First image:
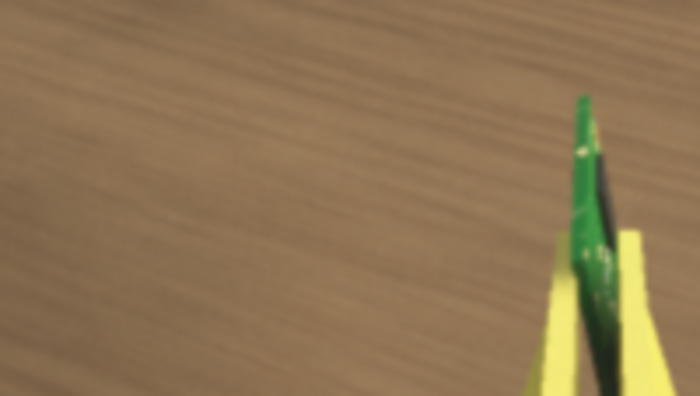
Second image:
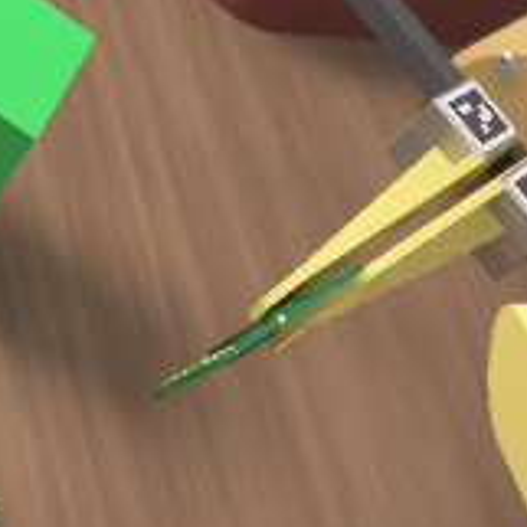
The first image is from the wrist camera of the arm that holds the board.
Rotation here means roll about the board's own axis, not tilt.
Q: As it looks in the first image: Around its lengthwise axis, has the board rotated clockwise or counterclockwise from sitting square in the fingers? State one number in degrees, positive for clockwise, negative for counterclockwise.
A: -10

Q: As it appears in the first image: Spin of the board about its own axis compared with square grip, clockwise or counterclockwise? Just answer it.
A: counterclockwise

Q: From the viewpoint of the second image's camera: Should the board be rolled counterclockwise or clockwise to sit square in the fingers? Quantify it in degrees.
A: counterclockwise, 10°

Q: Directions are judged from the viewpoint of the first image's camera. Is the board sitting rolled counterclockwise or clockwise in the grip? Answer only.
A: counterclockwise
